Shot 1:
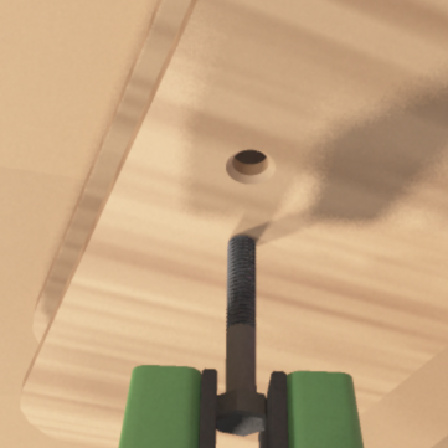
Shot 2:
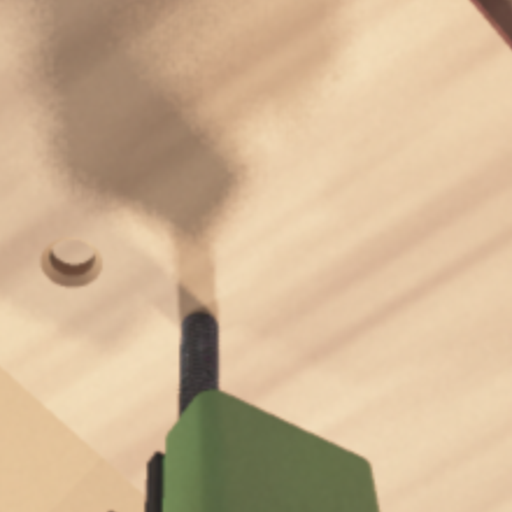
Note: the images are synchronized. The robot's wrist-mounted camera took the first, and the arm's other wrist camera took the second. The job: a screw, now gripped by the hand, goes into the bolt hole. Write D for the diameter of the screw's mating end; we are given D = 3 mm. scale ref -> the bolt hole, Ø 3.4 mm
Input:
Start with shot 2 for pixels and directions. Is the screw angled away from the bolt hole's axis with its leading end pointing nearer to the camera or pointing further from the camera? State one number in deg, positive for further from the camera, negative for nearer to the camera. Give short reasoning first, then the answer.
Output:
If it were straight, the screw would be seen about 41° from end-on
It's seen about 41° from end-on
Its tail end leans 41 - 41 = 0°
Answer: 0
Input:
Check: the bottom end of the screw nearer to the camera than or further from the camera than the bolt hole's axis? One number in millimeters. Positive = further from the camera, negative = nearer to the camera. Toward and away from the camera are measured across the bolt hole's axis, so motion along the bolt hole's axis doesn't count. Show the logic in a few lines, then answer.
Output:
Shot 2: leading end at [199, 326], bolt hole at [71, 262]
Shot 1: leading end at [241, 243], bolt hole at [250, 167]
Let g be the gap along the axis, d the offset away from shot 2's camera, and s the offset to the right in shot 2
s ≈ 9.8 mm
In shot 2 it looks 3.5 mm out along the axis: 0.63 g + 0.77 d - 0.05 s = 3.5
In shot 1 it looks -0.9 mm across the axis (right is positive): -0.92 d + 0.38 s = -0.9
Solving: g = 0.2 mm, d = 5.0 mm
Answer: 5.0
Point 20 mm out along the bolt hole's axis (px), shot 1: [250, 356]
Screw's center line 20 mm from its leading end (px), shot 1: [240, 419]
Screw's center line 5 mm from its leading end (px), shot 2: [199, 374]
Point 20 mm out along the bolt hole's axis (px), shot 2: [44, 473]
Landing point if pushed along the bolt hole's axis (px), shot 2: [199, 324]
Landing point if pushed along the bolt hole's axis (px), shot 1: [241, 242]
